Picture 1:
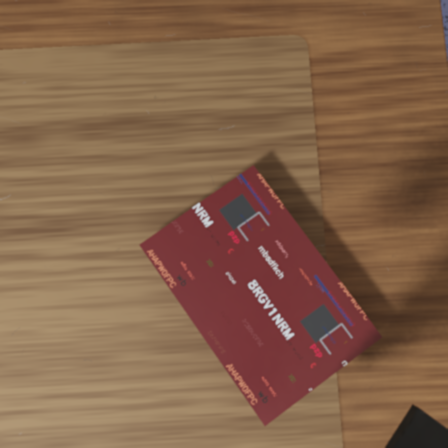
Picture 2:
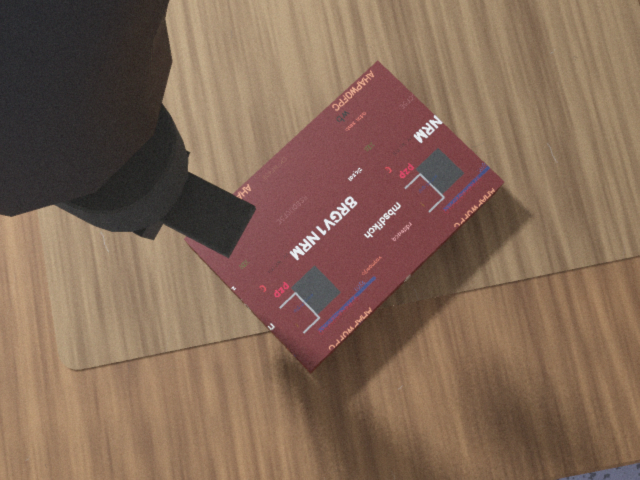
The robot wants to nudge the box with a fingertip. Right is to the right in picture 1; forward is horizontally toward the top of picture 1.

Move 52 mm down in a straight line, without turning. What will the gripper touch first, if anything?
Nothing
